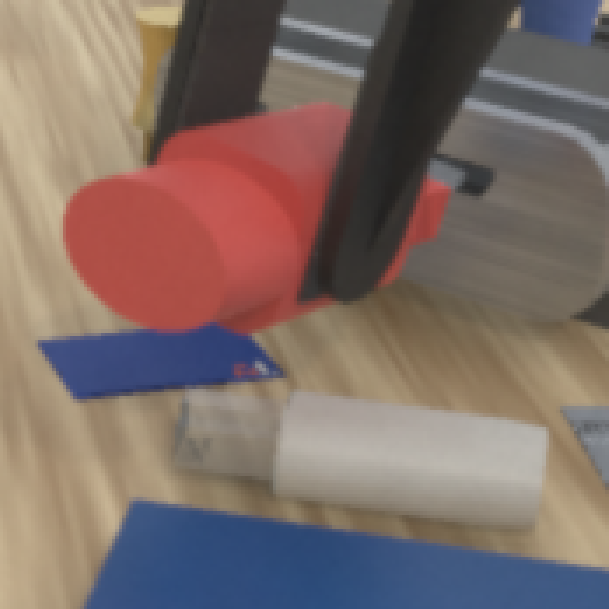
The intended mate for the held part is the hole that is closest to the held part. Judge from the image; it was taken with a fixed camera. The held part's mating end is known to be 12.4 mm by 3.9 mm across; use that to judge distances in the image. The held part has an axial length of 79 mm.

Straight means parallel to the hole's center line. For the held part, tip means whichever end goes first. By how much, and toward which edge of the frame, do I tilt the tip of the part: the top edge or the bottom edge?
4° toward the top edge
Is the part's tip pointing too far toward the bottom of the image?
Yes
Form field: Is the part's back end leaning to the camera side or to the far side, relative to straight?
The back end leans 6° to the camera side.
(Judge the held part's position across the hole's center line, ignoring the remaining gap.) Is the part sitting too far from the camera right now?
No
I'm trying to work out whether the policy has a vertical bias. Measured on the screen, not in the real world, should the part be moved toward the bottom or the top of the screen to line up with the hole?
Bottom
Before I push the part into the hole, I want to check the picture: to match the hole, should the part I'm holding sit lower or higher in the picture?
lower
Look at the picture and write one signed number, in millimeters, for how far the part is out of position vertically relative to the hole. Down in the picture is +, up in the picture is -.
-2 mm
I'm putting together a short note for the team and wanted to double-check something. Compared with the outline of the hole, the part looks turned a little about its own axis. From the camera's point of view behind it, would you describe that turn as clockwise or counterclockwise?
Clockwise
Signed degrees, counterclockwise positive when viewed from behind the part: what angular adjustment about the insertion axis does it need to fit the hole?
+8
